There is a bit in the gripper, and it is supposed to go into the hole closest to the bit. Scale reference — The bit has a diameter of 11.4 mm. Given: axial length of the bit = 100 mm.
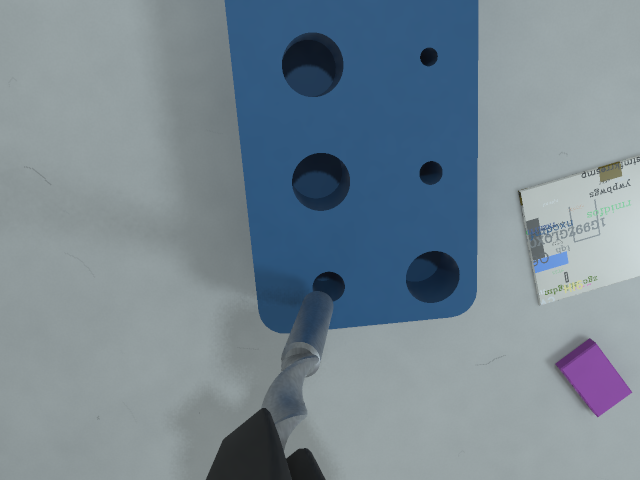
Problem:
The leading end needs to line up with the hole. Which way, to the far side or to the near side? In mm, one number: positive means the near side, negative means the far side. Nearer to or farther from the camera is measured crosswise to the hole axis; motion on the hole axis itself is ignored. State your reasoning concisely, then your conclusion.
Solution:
Leading end at [318, 304], hole at [328, 287]
Gap along the axis ≈ 7.0 mm
Pushed straight in, it lands at [316, 297]
Its miss has a component of 7.6 px to the far side
Scale that way ≈ 2.48 px/mm
Offset = 7.6 / 2.48 = 3.1 mm
Answer: 3.1

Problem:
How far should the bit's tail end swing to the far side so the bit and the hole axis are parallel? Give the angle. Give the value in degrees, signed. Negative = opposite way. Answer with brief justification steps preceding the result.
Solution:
Leading end at [318, 304]
50 mm back along its center line: [297, 370]
If it were straight, that would be at [331, 371]
The difference has a component of 7.6 px to the near side
At about 3.24 px/mm, that's 7.6 / 3.24 = 2.3 mm
Its tail end leans asin(2.3 / 50) = 3° that way, so its leading end points to the far side
Answer: 3

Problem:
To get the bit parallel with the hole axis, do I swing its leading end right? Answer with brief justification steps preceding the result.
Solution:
Leading end at [318, 304]
50 mm back along its center line: [297, 370]
If it were straight, that would be at [331, 371]
The difference has a component of 33.3 px left
At about 3.6 px/mm, that's 33.3 / 3.6 = 9.2 mm
Its tail end leans asin(9.2 / 50) = 11° that way, so its leading end points right
Answer: No

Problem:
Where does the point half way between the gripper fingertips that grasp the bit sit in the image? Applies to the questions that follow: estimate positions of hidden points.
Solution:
[267, 444]

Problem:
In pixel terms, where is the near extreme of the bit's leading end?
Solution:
[315, 293]

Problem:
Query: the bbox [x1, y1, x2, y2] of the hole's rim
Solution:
[312, 271, 344, 302]

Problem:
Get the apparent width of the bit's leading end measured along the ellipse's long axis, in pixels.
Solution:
25 px

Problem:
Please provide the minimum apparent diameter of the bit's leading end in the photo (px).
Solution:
23 px
